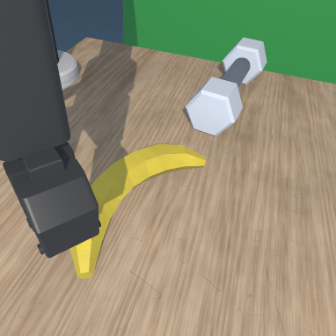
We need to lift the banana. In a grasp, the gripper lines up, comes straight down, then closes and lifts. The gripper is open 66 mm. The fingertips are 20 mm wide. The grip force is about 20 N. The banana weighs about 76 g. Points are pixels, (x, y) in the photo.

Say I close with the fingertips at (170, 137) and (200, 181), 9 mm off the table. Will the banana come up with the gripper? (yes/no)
yes
